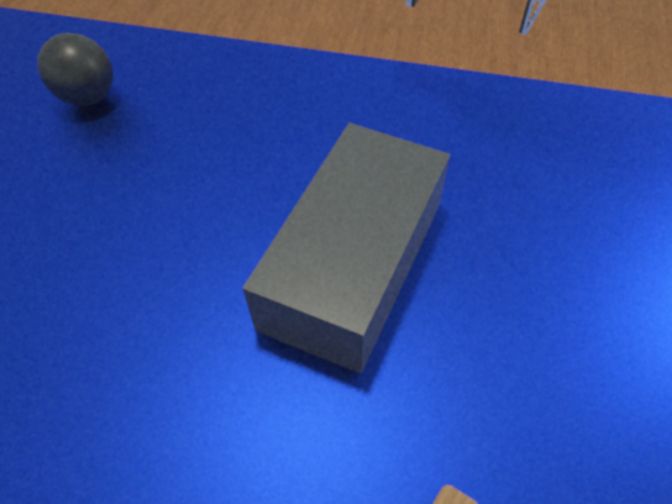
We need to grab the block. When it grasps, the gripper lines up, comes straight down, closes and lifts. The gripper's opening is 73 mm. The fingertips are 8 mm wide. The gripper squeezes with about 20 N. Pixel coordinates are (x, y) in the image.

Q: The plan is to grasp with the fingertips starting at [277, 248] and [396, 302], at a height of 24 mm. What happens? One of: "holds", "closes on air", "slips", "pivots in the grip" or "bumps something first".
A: holds
